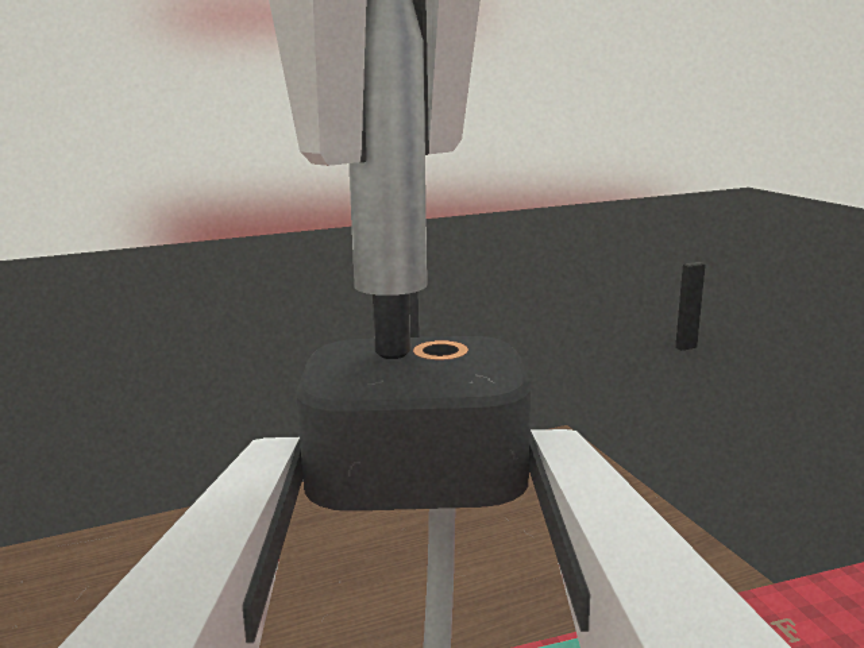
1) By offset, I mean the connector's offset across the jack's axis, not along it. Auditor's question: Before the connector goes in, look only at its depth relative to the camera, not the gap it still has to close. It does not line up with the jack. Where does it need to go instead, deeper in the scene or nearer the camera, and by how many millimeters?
Deeper in the scene, 2.0 mm
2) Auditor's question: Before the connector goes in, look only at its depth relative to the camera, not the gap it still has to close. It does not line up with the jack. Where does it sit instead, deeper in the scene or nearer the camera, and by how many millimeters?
Nearer the camera, 2.0 mm
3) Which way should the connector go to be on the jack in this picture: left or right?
right
